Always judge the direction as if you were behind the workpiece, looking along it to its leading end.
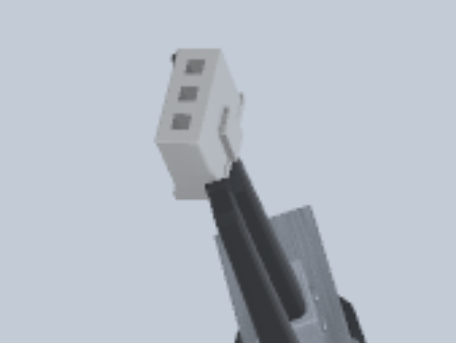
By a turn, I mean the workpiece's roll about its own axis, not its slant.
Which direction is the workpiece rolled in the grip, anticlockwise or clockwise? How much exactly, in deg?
24° anticlockwise
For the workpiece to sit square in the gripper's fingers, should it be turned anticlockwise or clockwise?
Clockwise
